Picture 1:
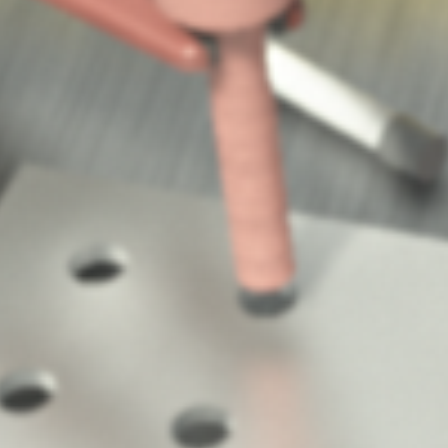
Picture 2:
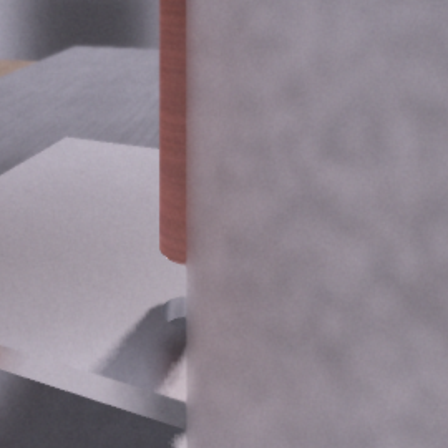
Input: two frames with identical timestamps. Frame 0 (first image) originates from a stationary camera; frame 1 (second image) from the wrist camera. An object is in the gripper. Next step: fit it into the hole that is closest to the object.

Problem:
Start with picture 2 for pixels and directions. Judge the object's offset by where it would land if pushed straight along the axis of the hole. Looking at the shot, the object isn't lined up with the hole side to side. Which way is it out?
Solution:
Left

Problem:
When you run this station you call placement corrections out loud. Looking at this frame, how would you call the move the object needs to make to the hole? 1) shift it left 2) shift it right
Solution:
2

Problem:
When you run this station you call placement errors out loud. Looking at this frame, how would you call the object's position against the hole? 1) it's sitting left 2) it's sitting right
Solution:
1

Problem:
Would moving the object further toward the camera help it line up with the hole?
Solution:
Yes

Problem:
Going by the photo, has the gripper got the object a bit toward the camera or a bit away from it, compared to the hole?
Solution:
A bit away from the camera, 3 mm.
